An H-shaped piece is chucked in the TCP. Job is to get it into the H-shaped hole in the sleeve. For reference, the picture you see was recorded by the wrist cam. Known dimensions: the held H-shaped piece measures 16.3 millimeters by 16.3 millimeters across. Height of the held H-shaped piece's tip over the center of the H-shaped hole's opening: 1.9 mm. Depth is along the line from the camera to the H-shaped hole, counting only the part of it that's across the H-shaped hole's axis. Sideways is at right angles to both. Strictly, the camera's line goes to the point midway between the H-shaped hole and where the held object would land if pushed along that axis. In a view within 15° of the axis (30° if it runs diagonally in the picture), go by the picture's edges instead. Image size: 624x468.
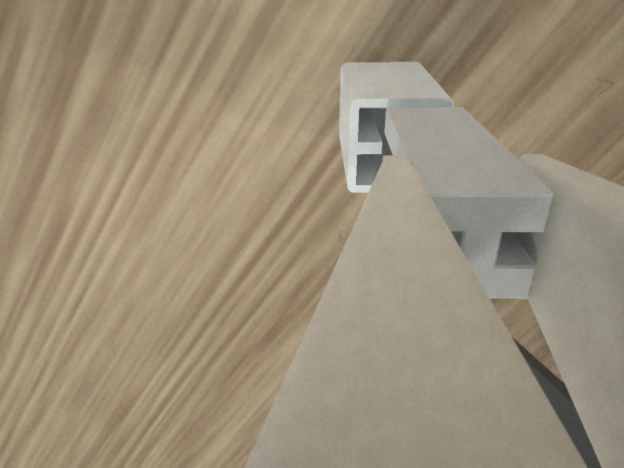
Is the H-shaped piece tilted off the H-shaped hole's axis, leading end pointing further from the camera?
Yes

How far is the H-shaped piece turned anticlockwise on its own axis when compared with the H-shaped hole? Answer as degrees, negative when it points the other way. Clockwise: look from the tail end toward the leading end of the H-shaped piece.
0.0

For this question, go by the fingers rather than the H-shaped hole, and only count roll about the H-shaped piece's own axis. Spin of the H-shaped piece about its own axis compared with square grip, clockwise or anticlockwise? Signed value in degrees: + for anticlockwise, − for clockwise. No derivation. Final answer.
-0.1
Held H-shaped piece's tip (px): (420, 144)
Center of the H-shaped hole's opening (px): (398, 147)
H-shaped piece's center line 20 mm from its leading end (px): (438, 176)
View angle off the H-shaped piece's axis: 20.3 degrees
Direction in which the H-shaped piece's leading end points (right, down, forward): [0.03, -0.47, 0.88]
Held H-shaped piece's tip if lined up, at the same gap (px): (399, 151)
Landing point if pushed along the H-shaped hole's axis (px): (418, 140)
